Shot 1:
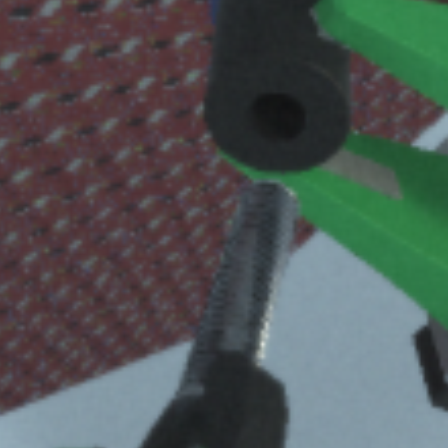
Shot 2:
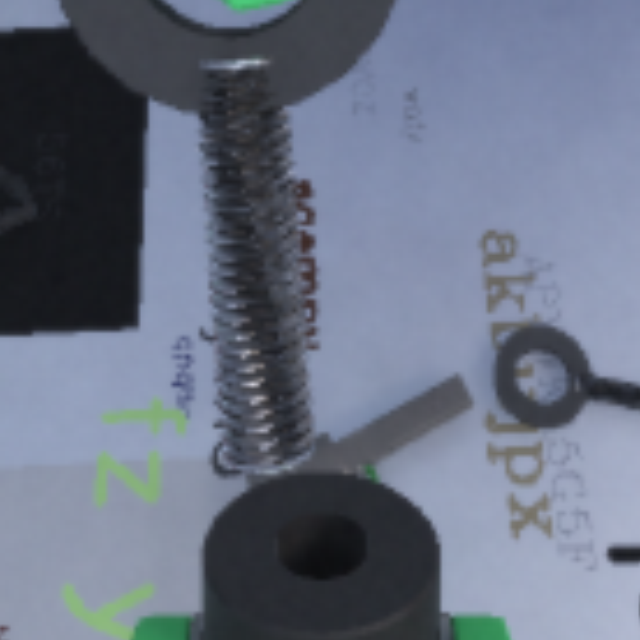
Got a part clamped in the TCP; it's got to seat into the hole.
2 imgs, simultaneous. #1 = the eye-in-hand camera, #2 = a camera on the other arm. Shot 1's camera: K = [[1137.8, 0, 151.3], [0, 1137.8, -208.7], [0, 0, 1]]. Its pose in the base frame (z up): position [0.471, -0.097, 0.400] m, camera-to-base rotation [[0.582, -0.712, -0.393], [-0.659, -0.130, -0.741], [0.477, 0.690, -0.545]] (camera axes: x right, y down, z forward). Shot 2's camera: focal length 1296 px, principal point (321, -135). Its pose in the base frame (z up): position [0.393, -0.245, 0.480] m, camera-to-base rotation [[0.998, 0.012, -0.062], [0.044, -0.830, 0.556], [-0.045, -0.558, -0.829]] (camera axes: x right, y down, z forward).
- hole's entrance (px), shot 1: (276, 117)
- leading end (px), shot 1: (271, 201)
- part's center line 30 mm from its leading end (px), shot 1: (215, 389)
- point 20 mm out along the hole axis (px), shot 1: (271, 223)
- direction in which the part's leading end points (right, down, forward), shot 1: [0.29, -0.36, 0.88]
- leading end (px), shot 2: (269, 451)
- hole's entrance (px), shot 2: (321, 544)
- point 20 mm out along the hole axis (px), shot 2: (321, 335)
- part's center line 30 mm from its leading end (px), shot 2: (241, 97)
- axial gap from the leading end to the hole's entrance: 10.8 mm
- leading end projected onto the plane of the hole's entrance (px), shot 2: (270, 566)
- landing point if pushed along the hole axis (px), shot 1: (274, 145)

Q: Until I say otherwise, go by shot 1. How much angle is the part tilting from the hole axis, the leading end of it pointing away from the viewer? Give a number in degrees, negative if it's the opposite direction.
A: 1

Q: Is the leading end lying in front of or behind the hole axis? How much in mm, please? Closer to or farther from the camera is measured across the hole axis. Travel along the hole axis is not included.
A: behind, 5.0 mm

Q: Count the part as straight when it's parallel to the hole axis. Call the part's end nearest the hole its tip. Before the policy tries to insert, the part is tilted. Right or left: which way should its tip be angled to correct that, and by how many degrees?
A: Left, 9 degrees

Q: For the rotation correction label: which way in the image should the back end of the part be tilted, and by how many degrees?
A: Right, 9°

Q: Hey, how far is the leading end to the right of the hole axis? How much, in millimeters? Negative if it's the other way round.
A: -0.1

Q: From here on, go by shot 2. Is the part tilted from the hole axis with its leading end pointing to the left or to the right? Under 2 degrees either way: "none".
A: right

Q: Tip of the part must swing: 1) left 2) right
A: 1
